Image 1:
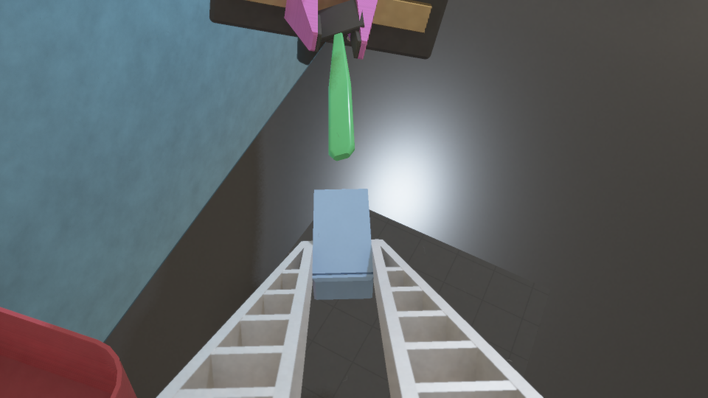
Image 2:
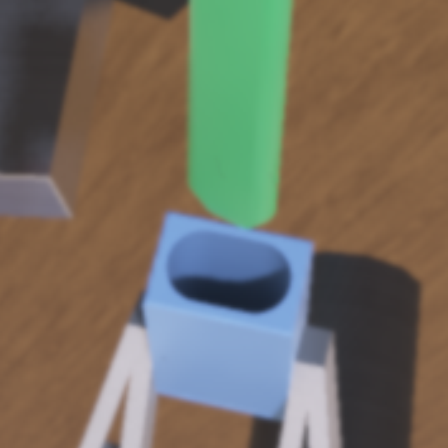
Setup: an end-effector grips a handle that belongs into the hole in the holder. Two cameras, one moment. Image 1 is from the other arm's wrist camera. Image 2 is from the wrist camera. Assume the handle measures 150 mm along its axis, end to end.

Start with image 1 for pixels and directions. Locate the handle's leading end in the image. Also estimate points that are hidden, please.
(341, 157)
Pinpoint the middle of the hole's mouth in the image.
(341, 200)
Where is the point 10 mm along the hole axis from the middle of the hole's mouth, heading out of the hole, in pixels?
(340, 180)
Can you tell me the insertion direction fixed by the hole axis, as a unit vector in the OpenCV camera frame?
[0.03, 0.76, -0.65]
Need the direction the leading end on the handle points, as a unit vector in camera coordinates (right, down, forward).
[0.03, 0.66, -0.75]
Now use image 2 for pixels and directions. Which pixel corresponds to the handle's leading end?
(231, 211)
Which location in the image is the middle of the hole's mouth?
(228, 271)
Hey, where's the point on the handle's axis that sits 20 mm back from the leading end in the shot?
(235, 117)
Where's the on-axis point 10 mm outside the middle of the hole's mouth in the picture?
(228, 242)
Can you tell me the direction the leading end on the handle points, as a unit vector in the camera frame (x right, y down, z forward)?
[-0.04, 0.65, 0.76]
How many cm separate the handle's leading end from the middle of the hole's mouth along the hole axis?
2.18 cm
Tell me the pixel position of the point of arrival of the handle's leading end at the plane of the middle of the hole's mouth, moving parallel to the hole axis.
(232, 277)
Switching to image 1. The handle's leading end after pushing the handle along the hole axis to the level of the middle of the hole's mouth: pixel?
(342, 198)
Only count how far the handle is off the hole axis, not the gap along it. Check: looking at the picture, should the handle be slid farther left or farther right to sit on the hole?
Farther left
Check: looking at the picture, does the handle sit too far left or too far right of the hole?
Too far right
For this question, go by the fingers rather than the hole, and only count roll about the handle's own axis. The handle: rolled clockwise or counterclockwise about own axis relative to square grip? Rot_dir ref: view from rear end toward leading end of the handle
Clockwise
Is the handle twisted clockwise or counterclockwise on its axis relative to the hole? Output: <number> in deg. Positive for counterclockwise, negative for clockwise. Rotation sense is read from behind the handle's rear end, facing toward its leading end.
-18
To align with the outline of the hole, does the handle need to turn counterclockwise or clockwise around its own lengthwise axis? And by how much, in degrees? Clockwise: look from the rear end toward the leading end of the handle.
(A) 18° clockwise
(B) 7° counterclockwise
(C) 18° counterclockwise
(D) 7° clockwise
C
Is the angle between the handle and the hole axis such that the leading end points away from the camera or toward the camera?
Toward
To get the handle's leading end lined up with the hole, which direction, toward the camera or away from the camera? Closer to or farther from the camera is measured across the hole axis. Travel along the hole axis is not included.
Away
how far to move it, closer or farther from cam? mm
farther, 0.6 mm
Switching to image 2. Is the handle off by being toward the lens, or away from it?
Toward the lens, 0.8 mm.
